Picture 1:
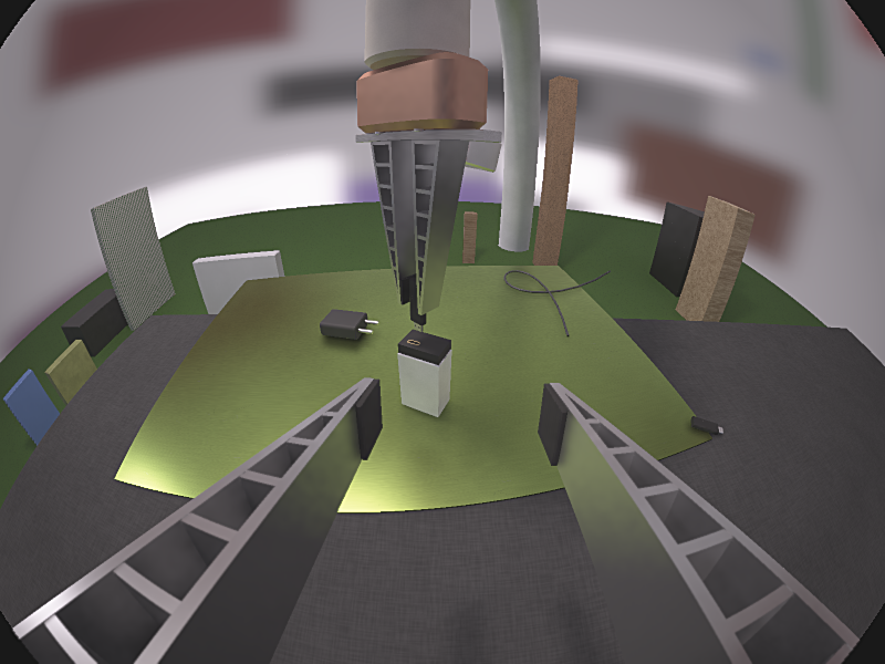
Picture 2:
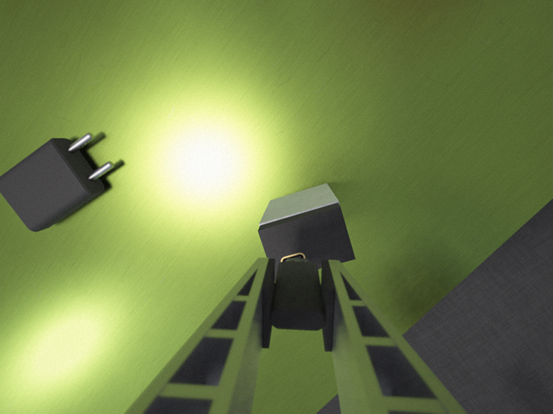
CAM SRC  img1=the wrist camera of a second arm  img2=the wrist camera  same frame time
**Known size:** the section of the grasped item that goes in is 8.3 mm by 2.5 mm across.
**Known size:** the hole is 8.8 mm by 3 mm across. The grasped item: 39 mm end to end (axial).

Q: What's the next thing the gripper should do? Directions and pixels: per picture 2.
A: Turn the grasped item 18° anticlockwise, as seen from its back end. Shift the grasped item 1.8 mm to the left and 3.5 mm further from the camera. Then guide it straight in.
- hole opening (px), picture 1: (413, 342)
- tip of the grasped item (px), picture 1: (418, 329)
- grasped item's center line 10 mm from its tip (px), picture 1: (418, 318)
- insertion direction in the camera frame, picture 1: [-0.01, 0.83, 0.55]
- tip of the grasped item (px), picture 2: (297, 261)
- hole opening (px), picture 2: (293, 259)
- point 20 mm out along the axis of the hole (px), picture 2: (292, 281)
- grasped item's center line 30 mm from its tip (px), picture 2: (297, 301)
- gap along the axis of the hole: 10.6 mm
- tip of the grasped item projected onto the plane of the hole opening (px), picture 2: (297, 251)
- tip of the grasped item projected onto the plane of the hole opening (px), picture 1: (418, 341)
